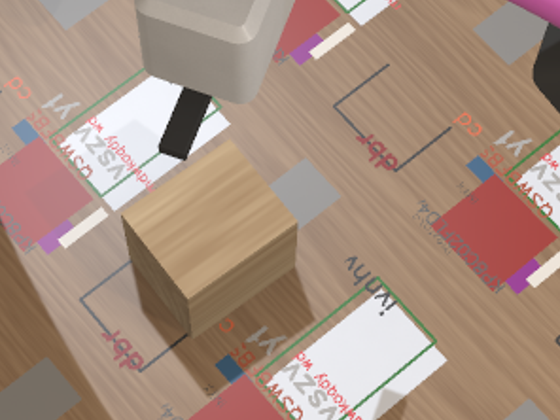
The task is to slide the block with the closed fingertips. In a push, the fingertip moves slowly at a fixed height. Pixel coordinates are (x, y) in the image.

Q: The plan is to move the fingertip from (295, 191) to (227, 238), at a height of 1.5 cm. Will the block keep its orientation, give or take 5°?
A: Yes

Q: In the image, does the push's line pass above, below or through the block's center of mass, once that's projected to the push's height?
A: Through it

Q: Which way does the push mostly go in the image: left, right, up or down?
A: left
